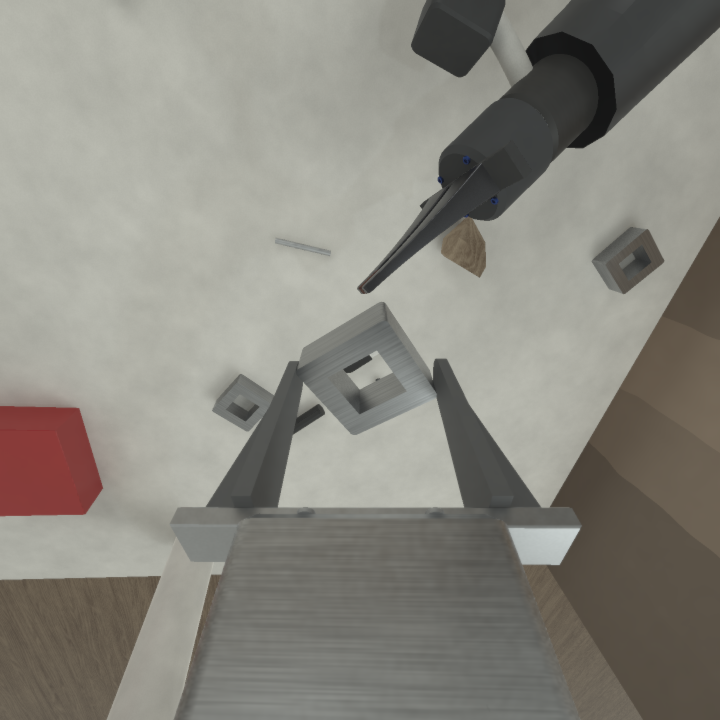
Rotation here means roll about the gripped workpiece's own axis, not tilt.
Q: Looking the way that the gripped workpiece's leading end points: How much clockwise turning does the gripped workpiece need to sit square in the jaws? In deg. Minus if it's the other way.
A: 32

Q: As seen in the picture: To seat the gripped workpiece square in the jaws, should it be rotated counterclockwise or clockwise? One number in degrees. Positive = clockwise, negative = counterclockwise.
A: 32

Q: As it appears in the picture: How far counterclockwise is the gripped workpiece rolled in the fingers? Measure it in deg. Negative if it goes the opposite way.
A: 32
